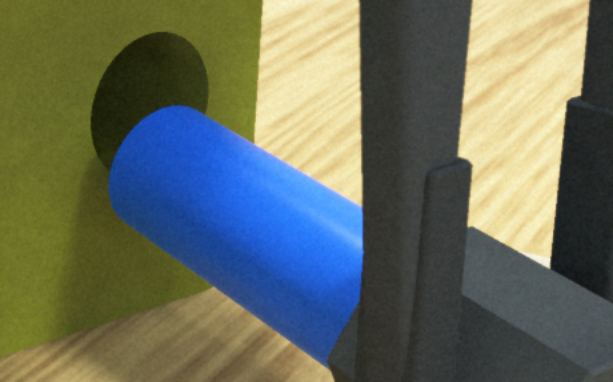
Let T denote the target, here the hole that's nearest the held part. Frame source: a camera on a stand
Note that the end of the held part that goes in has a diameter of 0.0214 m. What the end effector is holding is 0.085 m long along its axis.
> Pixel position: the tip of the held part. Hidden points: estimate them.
[162, 167]
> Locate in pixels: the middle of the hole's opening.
[151, 107]
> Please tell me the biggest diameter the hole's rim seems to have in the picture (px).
154 px
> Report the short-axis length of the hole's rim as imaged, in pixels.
111 px
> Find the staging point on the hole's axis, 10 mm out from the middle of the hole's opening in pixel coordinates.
[192, 123]
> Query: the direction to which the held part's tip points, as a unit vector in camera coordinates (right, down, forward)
[-0.58, -0.32, 0.75]
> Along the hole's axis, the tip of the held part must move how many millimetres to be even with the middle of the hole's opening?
6.8 mm
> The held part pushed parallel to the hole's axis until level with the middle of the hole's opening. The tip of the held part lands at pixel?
[135, 155]
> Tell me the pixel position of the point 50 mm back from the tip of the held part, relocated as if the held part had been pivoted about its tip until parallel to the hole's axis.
[406, 272]
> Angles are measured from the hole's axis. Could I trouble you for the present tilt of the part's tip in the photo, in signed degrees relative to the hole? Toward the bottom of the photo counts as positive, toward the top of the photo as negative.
-7.0°
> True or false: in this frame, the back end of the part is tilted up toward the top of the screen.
False
